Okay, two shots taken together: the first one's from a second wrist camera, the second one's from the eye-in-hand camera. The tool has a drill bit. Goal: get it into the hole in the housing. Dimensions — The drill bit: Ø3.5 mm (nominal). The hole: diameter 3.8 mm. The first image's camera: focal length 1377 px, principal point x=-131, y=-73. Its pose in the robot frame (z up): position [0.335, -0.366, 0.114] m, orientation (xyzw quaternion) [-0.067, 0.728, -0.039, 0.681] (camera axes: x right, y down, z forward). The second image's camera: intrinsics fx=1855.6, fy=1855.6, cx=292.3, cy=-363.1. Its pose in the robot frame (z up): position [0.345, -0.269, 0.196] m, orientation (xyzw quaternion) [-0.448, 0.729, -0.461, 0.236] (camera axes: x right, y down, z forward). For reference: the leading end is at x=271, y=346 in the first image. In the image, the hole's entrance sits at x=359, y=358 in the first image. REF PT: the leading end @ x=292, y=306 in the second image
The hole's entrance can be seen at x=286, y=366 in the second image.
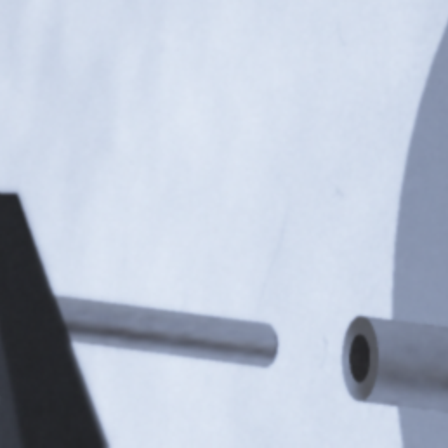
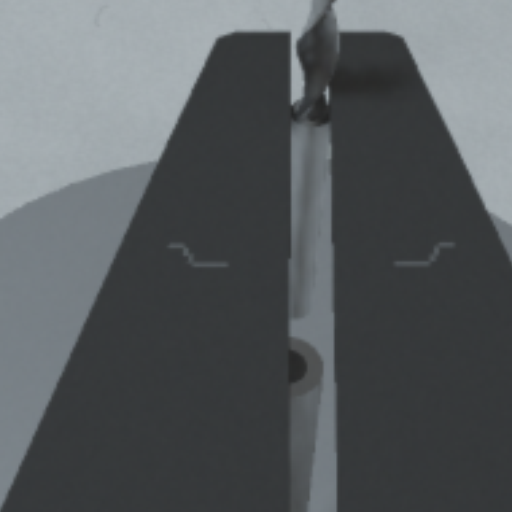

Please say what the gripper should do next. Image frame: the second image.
It's lined up and straight, so guide it straight in.
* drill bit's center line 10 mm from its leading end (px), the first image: x=150, y=329
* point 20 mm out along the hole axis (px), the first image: x=117, y=326
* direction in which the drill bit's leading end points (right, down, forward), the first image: [0.99, 0.15, 0.07]
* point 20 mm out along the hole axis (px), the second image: x=302, y=198
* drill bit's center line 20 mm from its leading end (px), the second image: x=309, y=131
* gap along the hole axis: 7.4 mm
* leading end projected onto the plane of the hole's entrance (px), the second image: x=286, y=365
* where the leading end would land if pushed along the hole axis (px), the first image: x=359, y=357
